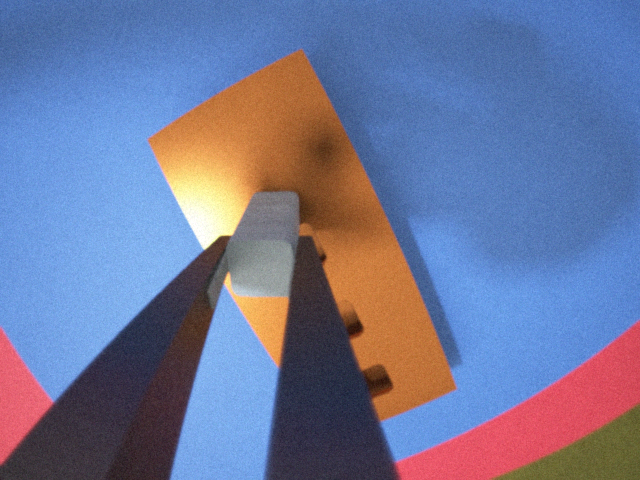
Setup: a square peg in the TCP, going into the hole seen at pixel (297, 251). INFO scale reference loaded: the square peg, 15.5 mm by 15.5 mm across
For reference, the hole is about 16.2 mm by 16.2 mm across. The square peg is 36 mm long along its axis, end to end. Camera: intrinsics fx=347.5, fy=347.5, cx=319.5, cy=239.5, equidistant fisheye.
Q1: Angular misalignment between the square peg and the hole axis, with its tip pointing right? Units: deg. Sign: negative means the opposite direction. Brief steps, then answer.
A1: Tip at (275, 214)
30 mm back along its center line: (263, 257)
If it were straight, that would be at (258, 236)
The difference has a component of 3.3 px right
At about 3.93 px/mm, that's 3.3 / 3.93 = 0.8 mm
Its back end leans asin(0.8 / 30) = 2° that way, so its tip points left
=> -2

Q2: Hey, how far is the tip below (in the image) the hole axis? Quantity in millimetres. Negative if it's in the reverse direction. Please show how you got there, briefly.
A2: Tip at (275, 214), hole at (297, 251)
Gap along the axis ≈ 2.7 mm
Pushed straight in, it lands at (276, 212)
Its miss has a component of 38.9 px up in the image
Scale that way ≈ 2.86 px/mm
Offset = 38.9 / 2.86 = 13.6 mm
=> -13.6

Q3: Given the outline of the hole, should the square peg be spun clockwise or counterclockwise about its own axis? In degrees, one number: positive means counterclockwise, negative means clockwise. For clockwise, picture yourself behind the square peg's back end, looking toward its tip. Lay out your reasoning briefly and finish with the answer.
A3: Across its tip, its midline runs from (252, 214) to (299, 214)
Matched to the hole, that would run from (255, 224) to (296, 204)
So it's rolled about 27° clockwise
=> 27

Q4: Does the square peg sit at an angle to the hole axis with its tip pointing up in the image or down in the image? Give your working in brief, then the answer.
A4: Tip at (275, 214)
30 mm back along its center line: (263, 257)
If it were straight, that would be at (258, 236)
The difference has a component of 22.3 px down in the image
At about 3.87 px/mm, that's 22.3 / 3.87 = 5.8 mm
Its back end leans asin(5.8 / 30) = 11° that way, so its tip points up in the image
=> up

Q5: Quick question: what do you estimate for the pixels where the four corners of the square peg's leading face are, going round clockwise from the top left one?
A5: (251, 192), (298, 191), (299, 235), (254, 235)

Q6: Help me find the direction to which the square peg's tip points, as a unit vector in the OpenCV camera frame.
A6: [-0.01, -0.43, 0.90]

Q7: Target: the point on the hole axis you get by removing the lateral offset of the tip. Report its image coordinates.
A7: (297, 253)
